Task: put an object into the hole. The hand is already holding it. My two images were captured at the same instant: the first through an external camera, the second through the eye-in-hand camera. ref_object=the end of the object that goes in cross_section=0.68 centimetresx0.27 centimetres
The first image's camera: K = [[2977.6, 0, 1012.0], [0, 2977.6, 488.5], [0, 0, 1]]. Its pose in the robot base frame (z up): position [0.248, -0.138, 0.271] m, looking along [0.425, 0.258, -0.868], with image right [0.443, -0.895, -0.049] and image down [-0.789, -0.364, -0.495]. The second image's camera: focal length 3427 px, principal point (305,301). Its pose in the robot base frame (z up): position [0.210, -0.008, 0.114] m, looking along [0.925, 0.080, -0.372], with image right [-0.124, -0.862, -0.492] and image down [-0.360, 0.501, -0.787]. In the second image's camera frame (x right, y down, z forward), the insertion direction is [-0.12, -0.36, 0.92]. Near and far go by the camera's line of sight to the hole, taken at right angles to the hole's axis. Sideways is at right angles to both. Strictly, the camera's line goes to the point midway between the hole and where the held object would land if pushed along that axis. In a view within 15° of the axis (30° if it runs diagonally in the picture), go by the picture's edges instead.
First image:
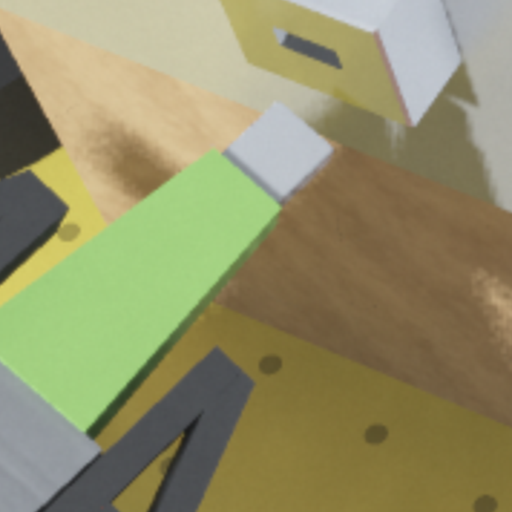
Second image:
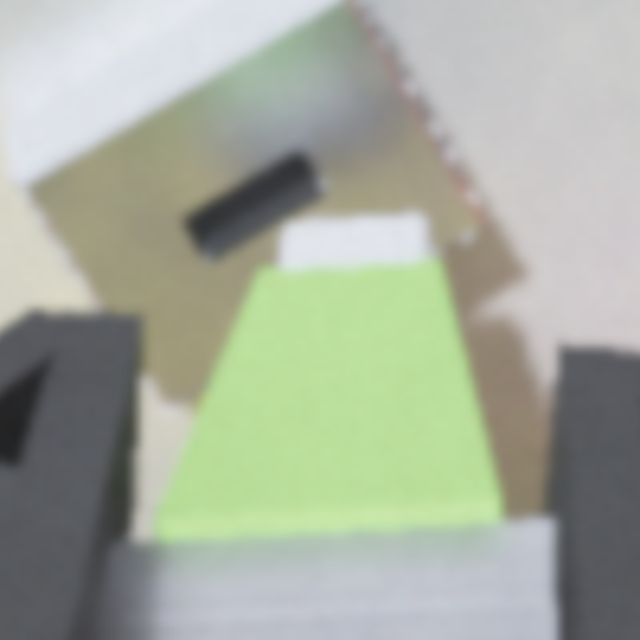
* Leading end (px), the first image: (305,130)
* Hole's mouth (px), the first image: (307,48)
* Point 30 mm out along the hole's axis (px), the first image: (122,297)
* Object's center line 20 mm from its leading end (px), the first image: (150,275)
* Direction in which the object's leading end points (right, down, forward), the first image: [0.58, -0.69, 0.43]
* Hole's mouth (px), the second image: (254,206)
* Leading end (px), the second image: (358,244)
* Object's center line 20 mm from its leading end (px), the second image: (345,423)
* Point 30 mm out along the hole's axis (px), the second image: (334,451)
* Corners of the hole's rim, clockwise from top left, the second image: (177,219), (301,146), (331,194), (207,266)
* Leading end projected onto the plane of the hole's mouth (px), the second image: (338,194)
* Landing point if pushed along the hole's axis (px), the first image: (347,73)
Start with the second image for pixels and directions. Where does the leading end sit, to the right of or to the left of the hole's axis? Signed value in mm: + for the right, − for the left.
4.1
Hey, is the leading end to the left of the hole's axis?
No
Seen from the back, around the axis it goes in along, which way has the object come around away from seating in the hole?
Clockwise
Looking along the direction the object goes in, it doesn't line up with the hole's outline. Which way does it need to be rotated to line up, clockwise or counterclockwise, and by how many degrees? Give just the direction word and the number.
counterclockwise 25
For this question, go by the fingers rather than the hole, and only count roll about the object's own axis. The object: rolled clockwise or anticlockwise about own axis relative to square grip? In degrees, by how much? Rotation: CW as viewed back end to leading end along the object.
8° anticlockwise
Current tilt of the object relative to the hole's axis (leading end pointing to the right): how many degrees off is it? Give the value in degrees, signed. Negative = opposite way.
9
